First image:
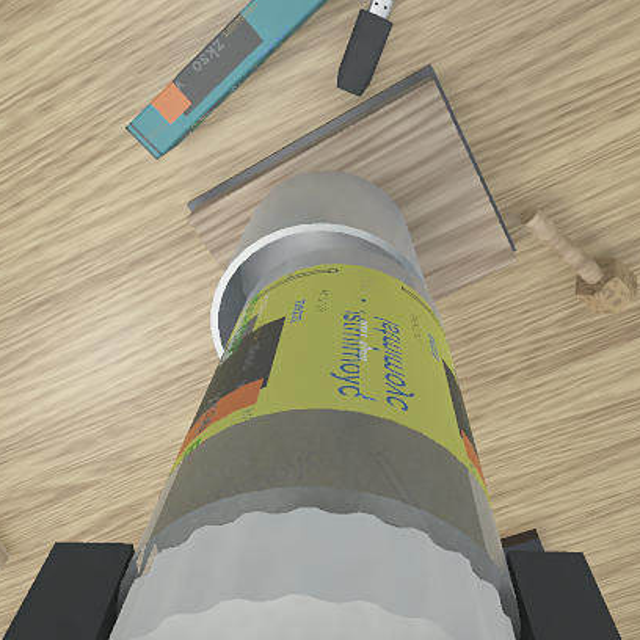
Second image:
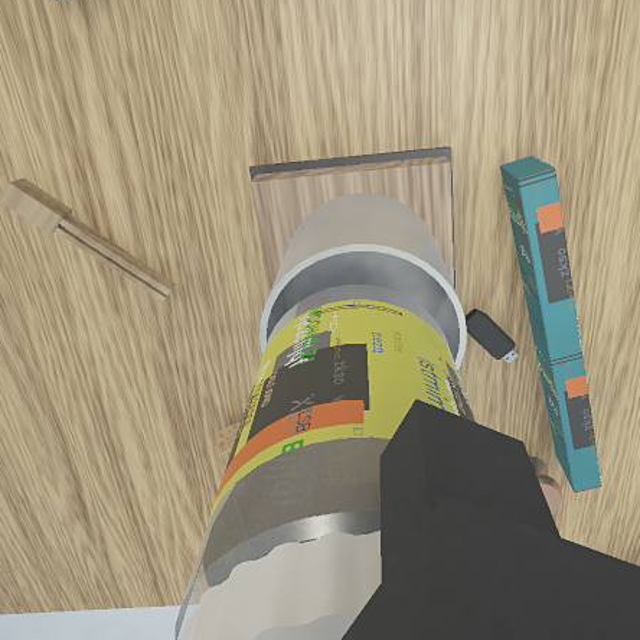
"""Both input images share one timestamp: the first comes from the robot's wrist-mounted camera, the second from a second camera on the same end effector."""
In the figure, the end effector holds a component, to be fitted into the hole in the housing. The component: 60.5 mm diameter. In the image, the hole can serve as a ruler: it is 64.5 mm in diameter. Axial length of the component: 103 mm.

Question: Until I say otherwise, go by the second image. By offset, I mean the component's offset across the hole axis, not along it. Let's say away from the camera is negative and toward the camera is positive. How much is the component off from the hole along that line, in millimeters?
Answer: -5 mm

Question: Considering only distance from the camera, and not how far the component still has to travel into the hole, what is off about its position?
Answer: It is too far from the camera

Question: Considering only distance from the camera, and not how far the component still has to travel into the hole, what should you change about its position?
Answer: Move it closer to the camera

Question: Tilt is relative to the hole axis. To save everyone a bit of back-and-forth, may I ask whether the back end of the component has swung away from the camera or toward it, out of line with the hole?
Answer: Toward

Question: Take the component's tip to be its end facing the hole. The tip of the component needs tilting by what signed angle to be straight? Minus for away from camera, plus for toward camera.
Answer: +2°

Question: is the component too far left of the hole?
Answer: yes
